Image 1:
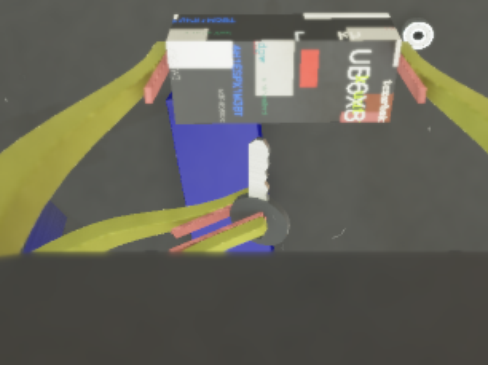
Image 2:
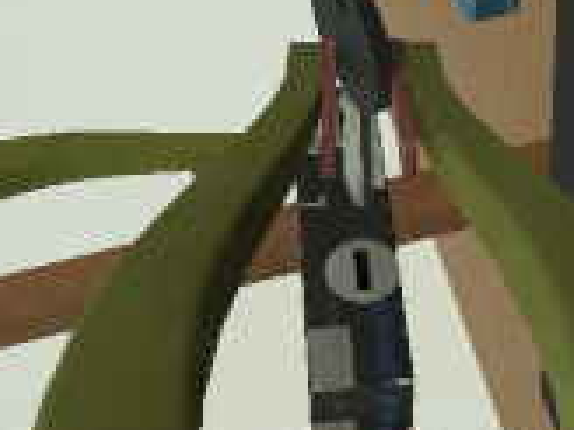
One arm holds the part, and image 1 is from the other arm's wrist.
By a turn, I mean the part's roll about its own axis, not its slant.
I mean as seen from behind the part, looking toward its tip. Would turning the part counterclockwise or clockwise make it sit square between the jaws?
Clockwise
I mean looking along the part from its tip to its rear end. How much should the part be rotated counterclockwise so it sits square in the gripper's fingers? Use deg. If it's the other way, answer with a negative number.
25
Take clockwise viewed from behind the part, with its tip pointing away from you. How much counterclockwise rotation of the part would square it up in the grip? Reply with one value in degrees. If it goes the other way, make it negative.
-25
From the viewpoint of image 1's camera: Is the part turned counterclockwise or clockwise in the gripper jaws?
Clockwise
